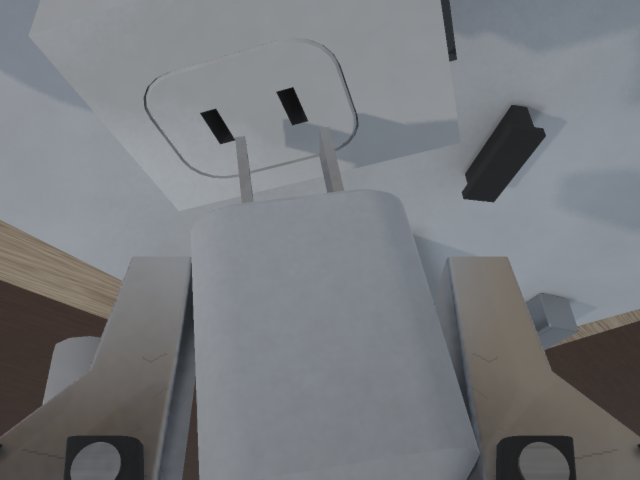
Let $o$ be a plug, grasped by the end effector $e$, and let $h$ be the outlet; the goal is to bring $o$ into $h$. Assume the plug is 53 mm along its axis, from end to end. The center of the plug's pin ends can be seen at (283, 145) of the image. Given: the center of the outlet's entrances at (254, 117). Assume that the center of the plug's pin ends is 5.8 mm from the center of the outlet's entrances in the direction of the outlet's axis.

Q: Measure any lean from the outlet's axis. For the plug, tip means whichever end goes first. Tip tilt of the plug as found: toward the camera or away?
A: As found, the tip is tilted 2° away from the camera.
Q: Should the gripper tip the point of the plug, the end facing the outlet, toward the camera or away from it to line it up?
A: Toward the camera
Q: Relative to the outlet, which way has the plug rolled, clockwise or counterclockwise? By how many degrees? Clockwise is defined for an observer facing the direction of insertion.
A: Clockwise, 17°
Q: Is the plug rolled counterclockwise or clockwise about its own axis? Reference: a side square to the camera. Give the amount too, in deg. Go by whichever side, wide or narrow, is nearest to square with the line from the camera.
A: Clockwise, 4°
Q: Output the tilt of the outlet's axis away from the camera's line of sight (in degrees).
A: 44°
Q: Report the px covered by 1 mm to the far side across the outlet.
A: 4.6
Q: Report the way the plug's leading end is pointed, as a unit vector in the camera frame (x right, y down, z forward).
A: [-0.15, -0.80, 0.57]
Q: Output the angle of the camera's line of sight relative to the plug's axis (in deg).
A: 45°
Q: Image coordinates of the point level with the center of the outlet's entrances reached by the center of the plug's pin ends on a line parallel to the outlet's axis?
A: (282, 118)
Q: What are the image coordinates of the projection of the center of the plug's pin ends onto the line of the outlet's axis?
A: (254, 144)
